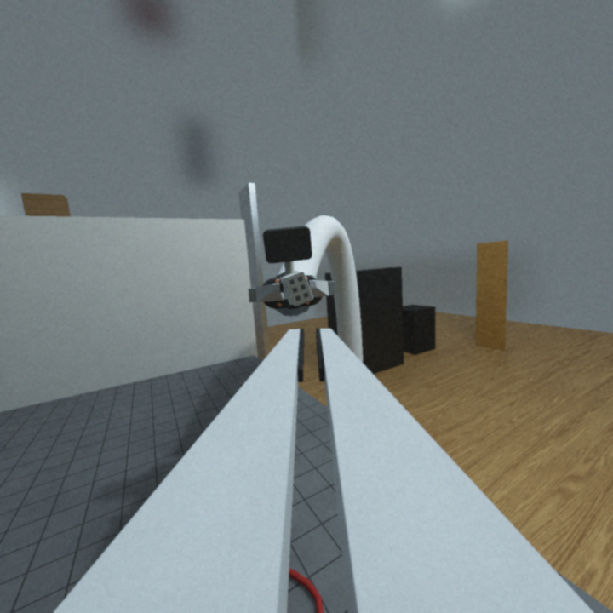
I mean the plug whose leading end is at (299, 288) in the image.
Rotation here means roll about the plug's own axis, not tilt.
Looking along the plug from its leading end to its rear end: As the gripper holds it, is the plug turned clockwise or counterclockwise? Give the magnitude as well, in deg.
Counterclockwise, 15 degrees
